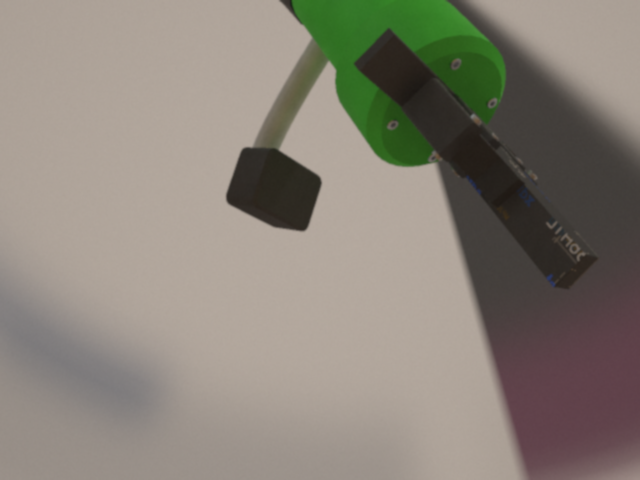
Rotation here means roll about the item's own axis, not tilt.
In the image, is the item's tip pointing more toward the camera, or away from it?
Toward
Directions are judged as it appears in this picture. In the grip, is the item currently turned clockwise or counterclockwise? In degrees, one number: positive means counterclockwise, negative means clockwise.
16.0
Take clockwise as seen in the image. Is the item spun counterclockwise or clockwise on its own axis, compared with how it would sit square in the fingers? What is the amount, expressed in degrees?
Counterclockwise, 16.0°
